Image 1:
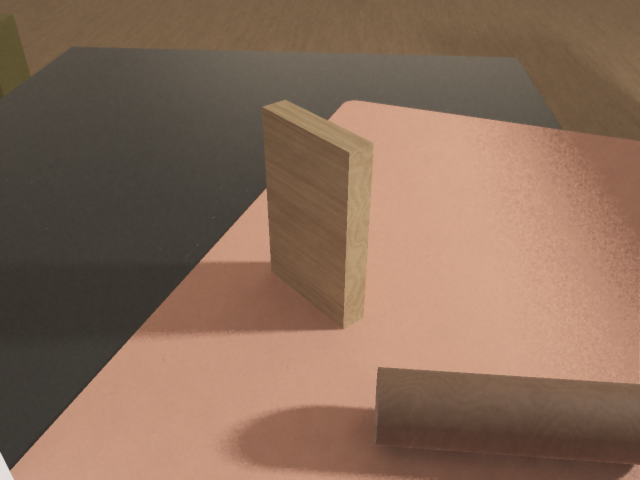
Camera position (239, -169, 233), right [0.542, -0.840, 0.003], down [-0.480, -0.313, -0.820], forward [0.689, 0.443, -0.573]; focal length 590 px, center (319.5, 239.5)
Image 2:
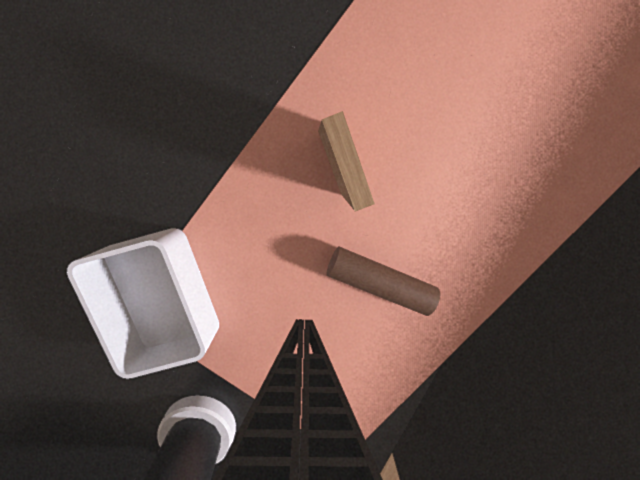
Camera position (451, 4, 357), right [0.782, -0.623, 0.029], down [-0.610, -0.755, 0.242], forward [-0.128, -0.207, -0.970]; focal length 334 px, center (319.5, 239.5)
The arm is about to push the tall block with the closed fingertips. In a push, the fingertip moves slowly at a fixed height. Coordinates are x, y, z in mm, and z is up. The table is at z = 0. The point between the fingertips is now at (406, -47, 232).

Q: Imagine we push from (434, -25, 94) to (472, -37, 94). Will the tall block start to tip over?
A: Yes.
